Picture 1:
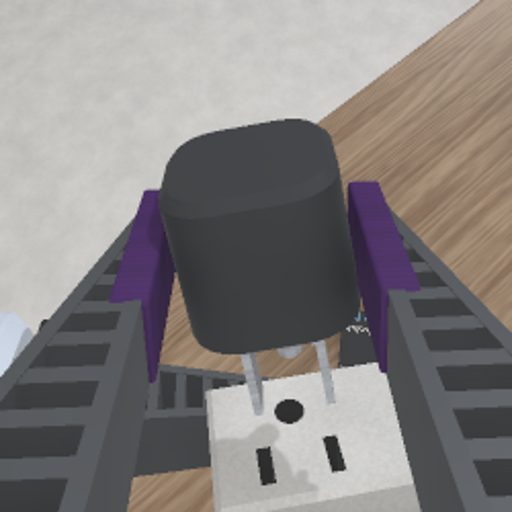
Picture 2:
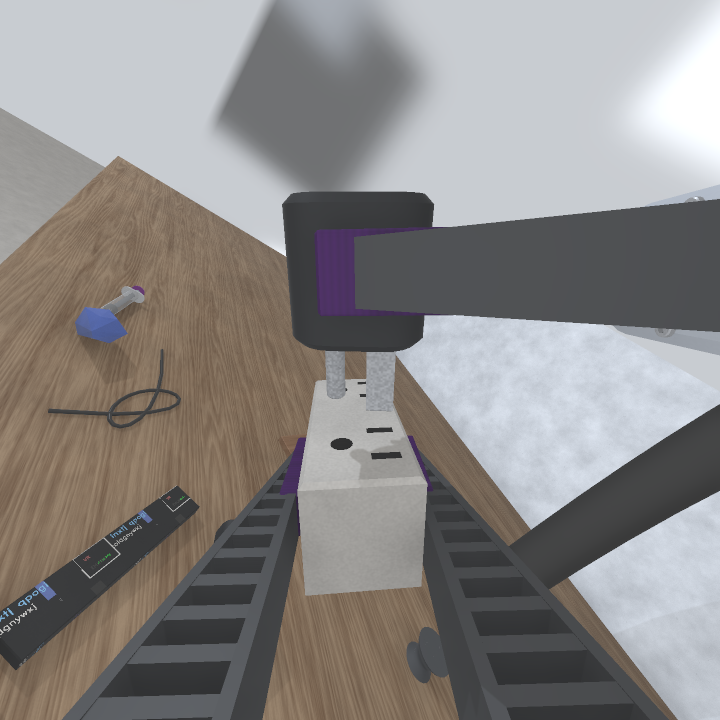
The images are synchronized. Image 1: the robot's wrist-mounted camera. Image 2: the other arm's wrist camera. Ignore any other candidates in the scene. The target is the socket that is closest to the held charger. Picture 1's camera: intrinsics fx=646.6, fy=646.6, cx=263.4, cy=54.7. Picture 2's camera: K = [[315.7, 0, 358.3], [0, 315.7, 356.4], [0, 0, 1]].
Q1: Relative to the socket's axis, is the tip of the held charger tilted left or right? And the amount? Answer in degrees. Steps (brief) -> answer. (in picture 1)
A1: Tip at [292, 374]
30 mm back along its center line: [263, 236]
If it were straight, that would be at [283, 232]
The difference has a component of 20.1 px left
At about 5.82 px/mm, that's 20.1 / 5.82 = 3.5 mm
Its rear end leans asin(3.5 / 30) = 7° that way, so its tip points right
Final answer: 7 degrees right
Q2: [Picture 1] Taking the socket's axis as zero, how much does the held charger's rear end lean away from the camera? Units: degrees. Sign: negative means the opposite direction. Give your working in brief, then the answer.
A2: If it were straight, the held charger would be seen about 47° from end-on
It's seen about 46° from end-on
Its rear end leans 47 - 46 = 1° towards the camera, so its tip points away from the camera
Final answer: -1
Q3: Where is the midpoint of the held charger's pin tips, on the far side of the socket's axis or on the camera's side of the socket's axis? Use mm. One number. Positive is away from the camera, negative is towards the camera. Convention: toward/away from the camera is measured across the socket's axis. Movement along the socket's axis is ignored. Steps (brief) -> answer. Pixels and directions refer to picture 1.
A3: Picture 1: tip at [292, 374], socket at [294, 435]
Picture 2: tip at [358, 396], socket at [363, 442]
Let g be the gap along the axis, d the offset away from picture 1's camera, and s the offset to the right in picture 1
s ≈ 0.3 mm
In picture 1 it looks 9.8 mm out along the axis: 0.68 g + 0.74 d = 9.8
In picture 2 it looks -1.1 mm across the axis (right is positive): -1.0 d + 0.05 s = -1.1
Solving: g = 13.2 mm, d = 1.1 mm
Final answer: 1.1
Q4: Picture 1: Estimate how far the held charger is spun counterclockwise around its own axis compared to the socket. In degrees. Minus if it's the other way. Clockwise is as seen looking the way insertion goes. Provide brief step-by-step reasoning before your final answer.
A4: Across its tip, its midline runs from [254, 380] to [330, 368]
Matched to the socket, that would run from [255, 384] to [329, 364]
So it's rolled about 7° clockwise
Final answer: -7
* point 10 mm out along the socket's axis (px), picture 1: [292, 393]
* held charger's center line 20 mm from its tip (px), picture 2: [359, 320]
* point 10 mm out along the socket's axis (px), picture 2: [363, 408]
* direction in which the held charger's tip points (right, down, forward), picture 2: [0.00, 0.92, 0.39]
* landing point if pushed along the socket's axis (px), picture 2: [359, 442]
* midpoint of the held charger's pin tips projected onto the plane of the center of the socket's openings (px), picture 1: [296, 430]
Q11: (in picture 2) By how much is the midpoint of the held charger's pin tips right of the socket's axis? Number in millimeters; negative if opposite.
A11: -1.1
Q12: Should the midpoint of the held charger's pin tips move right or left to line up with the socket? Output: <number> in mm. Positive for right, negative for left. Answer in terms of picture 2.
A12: 1.1
